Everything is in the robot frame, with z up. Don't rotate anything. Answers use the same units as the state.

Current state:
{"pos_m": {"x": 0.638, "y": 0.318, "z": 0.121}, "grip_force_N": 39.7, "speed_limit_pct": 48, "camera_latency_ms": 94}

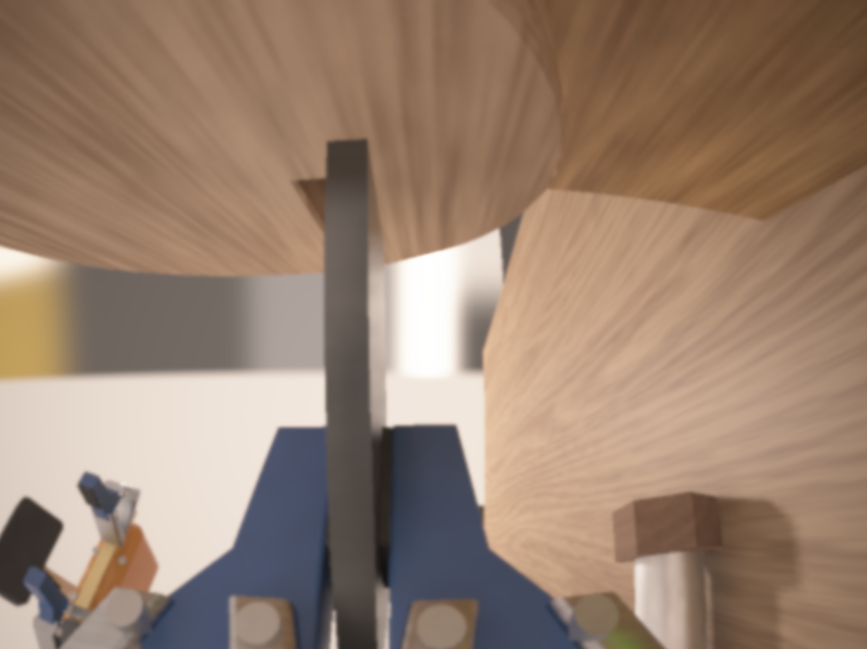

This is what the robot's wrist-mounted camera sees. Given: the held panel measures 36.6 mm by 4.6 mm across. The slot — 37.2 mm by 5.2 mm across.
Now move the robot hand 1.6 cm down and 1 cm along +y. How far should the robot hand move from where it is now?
{"x": 0.000, "y": 0.010, "z": -0.016}
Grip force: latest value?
39.7 N
